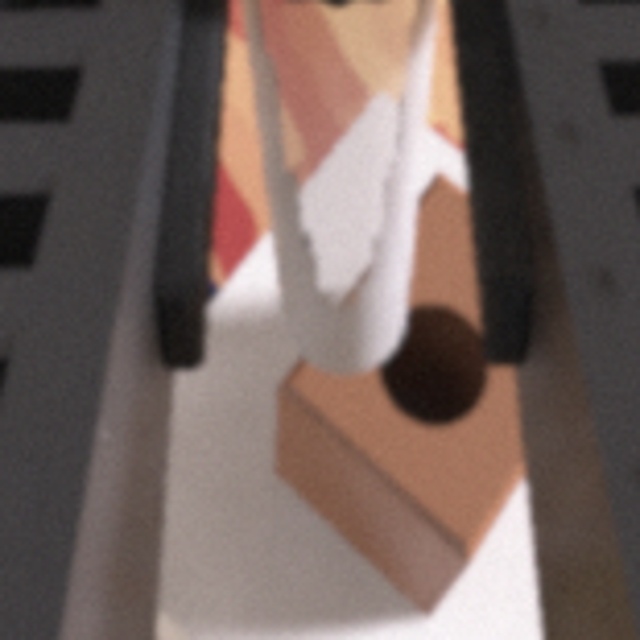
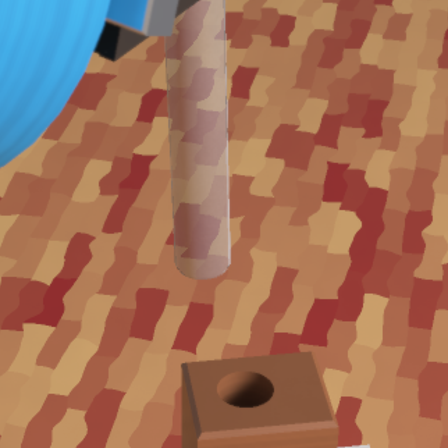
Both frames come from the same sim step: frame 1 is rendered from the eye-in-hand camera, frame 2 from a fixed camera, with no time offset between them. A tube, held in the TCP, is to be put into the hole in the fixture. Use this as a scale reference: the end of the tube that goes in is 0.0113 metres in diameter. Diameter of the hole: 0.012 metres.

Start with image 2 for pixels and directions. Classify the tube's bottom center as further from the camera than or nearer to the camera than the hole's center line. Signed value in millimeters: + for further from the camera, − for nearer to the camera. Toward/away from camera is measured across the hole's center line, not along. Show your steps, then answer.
Image 2: bottom at (202, 265), hole at (245, 389)
Image 1: bottom at (343, 309), hole at (433, 363)
Let g be the gap along the axis, d the offset away from image 2's camera, and s the offset to the right in image 2
s ≈ -9.1 mm
In image 2 it looks 24.8 mm out along the axis: 0.76 g + 0.64 d + 0.01 s = 24.8
In image 1 it looks -9.1 mm across the axis (right is positive): -0.91 d + 0.41 s = -9.1
Solving: g = 27.8 mm, d = 5.9 mm
So: 5.9

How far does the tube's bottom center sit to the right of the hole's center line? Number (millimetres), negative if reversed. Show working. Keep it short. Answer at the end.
Bottom at (202, 265), hole at (245, 389)
Gap along the axis ≈ 27.6 mm
Pushed straight in, it lands at (202, 370)
Its miss has a component of 43.2 px to the left
Scale that way ≈ 4.73 px/mm
Offset = 43.2 / 4.73 = 9.1 mm
So: -9.1

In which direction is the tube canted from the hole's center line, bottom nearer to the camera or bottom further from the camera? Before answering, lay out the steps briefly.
Bottom at (202, 265)
50 mm back along its center line: (195, 39)
If it were straight, that would be at (203, 43)
The difference has a component of 4.1 px further from the camera
At about 2.56 px/mm, that's 4.1 / 2.56 = 1.6 mm
Its top leans asin(1.6 / 50) = 2° that way, so its bottom points nearer to the camera
So: Nearer
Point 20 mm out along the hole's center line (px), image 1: (451, 311)
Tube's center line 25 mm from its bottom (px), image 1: (342, 219)
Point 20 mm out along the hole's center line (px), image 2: (247, 313)
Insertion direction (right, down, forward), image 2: [0.02, 0.79, 0.61]
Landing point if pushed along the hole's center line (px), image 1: (332, 381)

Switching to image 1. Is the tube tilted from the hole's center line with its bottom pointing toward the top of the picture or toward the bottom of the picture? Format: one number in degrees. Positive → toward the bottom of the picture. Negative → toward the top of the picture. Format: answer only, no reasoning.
0
